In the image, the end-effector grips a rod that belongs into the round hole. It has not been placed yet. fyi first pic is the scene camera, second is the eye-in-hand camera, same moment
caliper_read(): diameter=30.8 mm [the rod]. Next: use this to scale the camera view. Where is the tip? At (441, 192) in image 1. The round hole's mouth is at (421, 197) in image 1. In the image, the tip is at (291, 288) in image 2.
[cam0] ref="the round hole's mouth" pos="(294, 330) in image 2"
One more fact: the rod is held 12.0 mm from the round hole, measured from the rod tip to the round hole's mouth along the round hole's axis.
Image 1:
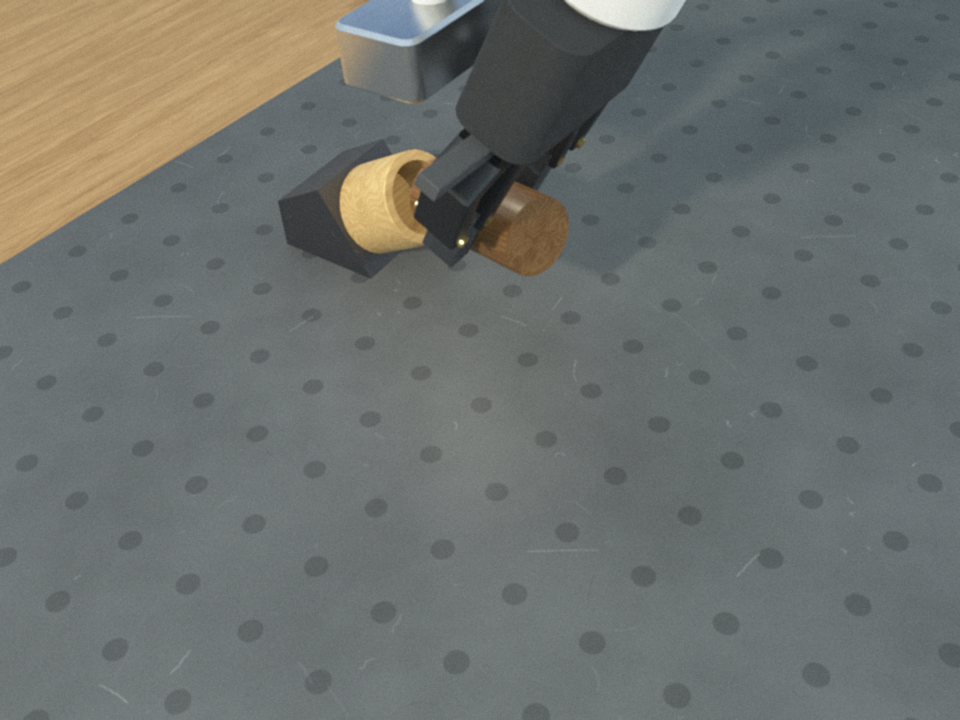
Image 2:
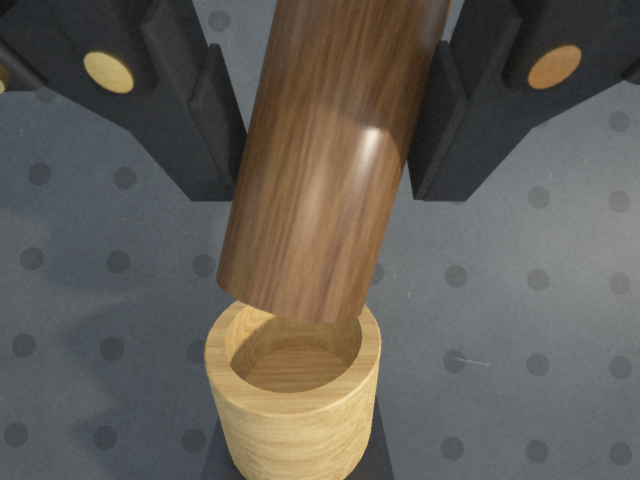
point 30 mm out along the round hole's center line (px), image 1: (471, 185)
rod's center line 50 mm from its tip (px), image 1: (521, 229)
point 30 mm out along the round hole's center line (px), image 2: (286, 208)
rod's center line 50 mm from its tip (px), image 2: (354, 41)
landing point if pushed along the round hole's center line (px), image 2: (294, 330)
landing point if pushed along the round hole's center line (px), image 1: (421, 197)
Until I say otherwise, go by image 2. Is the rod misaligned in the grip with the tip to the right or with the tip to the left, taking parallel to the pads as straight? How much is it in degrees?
left, 15°
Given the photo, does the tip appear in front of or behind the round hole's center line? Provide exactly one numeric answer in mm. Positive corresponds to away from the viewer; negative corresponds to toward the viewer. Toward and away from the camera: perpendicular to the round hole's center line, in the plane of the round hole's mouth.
0
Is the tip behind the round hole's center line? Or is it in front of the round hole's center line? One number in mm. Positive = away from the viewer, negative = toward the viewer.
0
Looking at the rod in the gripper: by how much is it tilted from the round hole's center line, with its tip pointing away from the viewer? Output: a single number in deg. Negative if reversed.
-18
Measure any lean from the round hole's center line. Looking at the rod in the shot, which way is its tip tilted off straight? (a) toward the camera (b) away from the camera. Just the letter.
a
